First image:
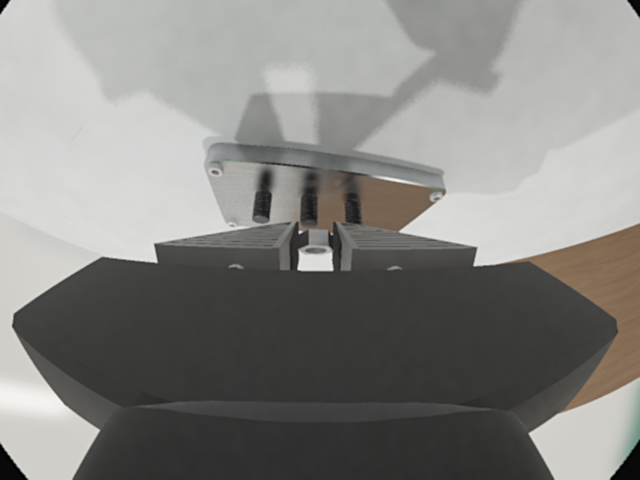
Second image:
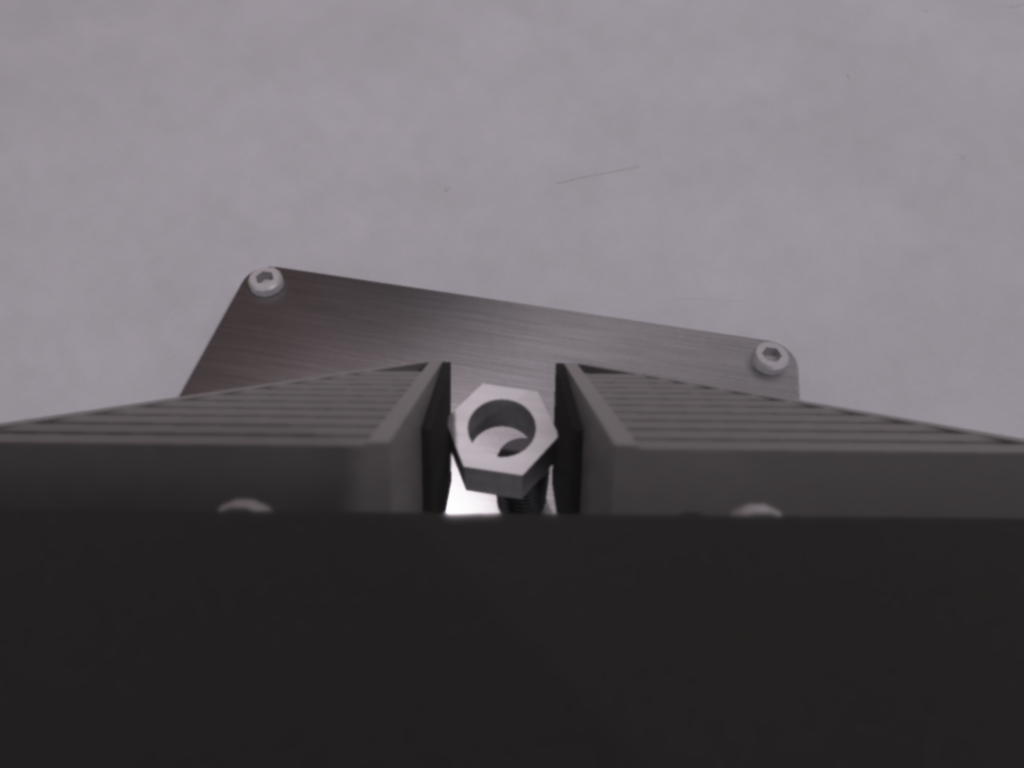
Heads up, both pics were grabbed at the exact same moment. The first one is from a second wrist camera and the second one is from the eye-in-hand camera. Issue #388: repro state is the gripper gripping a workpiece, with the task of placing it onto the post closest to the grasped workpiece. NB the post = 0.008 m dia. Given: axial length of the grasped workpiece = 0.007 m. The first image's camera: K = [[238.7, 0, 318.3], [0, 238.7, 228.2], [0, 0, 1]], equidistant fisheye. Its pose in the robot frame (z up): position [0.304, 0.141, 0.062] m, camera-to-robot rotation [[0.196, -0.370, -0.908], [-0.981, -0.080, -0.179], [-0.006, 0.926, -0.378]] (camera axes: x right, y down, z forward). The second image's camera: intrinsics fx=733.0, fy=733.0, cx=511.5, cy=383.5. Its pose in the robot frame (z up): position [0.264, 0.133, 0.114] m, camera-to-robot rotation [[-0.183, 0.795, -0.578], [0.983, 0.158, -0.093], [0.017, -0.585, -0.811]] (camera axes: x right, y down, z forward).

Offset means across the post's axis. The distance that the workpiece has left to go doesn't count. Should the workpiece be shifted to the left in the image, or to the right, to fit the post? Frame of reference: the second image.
It should be shifted to the right.
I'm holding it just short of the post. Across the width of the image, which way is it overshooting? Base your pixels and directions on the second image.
To the left.
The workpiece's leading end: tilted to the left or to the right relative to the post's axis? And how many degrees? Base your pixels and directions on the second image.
0°
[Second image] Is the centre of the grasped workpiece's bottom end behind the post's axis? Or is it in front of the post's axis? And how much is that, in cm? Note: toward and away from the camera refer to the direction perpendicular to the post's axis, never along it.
0.25 cm in front
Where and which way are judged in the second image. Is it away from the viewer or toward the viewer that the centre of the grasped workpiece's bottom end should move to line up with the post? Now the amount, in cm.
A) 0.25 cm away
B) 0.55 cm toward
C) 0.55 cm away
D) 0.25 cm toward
A
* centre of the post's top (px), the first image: x=308, y=224
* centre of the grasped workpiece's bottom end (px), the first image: x=315, y=234
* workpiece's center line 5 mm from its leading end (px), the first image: x=315, y=246
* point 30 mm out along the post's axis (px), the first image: x=307, y=295
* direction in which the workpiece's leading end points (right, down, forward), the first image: [0.00, -0.92, 0.38]
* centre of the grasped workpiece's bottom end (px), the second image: x=501, y=454
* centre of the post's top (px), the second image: x=523, y=459
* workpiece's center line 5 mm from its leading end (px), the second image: x=501, y=434
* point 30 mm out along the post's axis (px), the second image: x=531, y=324
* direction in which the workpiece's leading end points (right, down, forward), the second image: [-0.01, 0.58, 0.81]
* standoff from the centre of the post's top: 0.56 cm
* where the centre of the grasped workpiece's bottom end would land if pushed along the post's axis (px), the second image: x=501, y=474
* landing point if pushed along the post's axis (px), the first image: x=316, y=222
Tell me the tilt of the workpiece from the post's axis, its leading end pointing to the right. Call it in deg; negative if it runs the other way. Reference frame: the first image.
0
